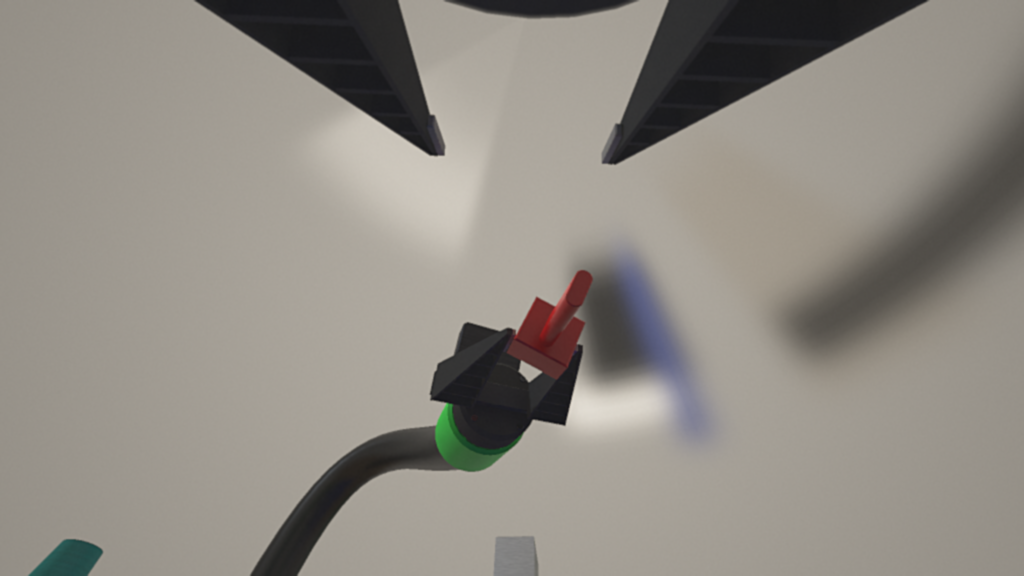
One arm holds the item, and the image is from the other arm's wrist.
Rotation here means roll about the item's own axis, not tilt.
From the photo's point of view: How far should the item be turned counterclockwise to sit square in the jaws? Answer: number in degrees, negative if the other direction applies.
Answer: +19.7
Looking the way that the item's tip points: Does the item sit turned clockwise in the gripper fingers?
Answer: no
